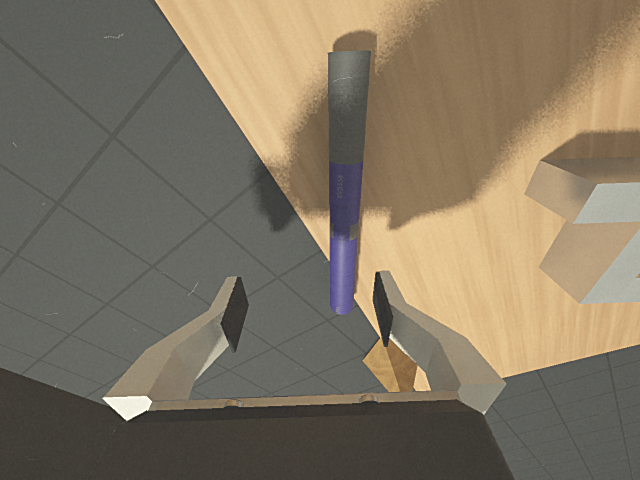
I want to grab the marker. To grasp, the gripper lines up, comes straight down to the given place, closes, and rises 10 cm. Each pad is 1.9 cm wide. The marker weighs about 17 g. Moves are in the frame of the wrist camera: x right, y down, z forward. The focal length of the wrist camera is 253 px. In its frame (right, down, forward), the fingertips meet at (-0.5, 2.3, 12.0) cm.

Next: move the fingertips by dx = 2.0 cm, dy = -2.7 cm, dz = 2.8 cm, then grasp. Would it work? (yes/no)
yes

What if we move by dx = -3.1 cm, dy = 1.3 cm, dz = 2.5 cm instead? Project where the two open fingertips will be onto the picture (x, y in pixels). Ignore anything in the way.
(204, 304) and (310, 300)

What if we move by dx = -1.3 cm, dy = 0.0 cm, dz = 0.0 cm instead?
(218, 291) and (346, 286)
